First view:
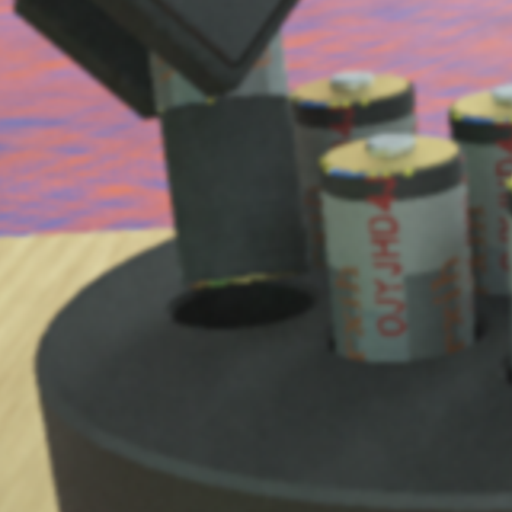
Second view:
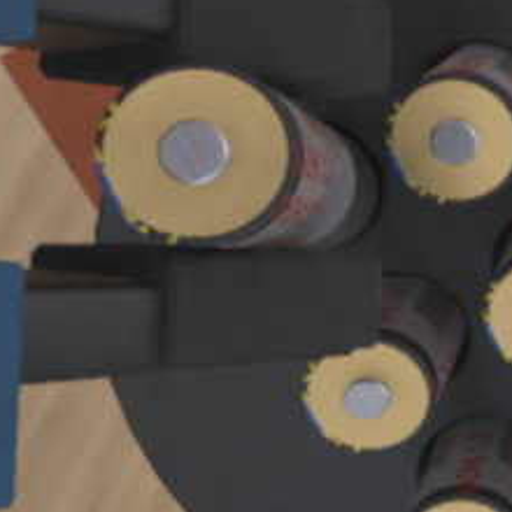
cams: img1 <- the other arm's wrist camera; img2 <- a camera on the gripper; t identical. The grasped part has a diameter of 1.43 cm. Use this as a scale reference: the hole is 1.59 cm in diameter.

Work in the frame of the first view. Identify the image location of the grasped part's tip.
[246, 280]

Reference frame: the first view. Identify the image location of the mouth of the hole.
[243, 302]

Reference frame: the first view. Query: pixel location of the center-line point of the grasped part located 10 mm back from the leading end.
[234, 187]

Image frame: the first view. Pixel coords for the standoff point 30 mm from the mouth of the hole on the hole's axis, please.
[210, 20]

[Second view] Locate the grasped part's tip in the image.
[314, 190]

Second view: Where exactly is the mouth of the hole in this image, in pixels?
[314, 183]

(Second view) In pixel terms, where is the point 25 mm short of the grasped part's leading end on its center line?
[268, 176]

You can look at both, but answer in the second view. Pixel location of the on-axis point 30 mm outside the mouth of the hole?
[226, 257]

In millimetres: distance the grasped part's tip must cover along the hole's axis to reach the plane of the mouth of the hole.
2.4 mm

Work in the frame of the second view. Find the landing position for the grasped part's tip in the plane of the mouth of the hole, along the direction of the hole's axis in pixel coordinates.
[319, 186]

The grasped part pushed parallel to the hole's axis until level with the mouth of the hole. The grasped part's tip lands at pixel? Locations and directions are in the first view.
[249, 301]

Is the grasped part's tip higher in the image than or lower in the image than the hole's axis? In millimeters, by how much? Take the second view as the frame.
0.3 mm lower

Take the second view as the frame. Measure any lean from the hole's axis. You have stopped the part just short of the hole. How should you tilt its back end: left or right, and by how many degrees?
Left, 7°

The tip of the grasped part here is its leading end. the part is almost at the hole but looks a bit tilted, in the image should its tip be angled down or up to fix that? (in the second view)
its tip should be angled up.

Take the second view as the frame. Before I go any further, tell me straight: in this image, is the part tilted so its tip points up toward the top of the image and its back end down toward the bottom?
No
